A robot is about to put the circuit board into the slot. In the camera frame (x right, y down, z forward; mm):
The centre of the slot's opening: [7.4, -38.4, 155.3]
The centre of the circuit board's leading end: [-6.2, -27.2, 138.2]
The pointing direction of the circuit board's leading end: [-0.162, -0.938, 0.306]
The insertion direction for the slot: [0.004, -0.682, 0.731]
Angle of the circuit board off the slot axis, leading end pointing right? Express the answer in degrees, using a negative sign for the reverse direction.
-10

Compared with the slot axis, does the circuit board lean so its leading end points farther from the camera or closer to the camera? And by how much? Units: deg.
29 degrees closer

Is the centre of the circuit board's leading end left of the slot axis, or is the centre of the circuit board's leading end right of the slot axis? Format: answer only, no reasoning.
left
